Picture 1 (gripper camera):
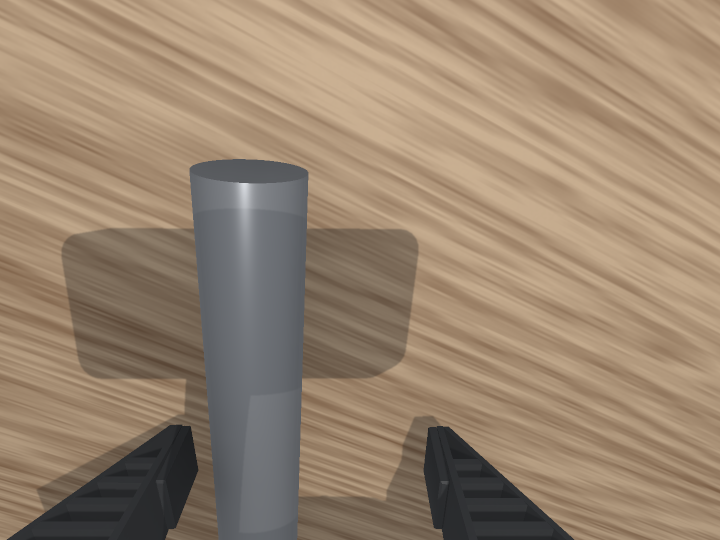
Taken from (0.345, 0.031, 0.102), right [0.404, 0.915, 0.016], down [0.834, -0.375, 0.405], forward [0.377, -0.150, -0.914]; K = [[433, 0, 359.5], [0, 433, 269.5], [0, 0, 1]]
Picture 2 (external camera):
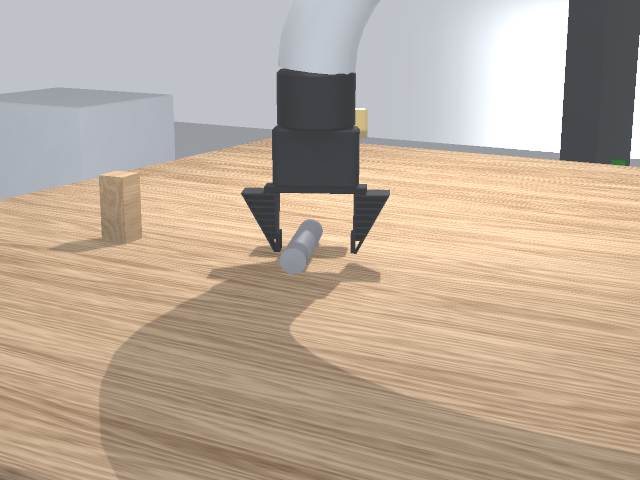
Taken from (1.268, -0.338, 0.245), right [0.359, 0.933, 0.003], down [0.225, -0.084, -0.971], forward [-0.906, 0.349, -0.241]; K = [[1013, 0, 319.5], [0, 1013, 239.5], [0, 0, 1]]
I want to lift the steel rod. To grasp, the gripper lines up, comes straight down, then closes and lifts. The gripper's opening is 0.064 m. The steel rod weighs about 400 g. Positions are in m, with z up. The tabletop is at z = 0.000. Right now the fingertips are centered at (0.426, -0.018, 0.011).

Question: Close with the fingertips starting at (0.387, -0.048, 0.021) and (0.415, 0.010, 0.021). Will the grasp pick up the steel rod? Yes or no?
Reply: No
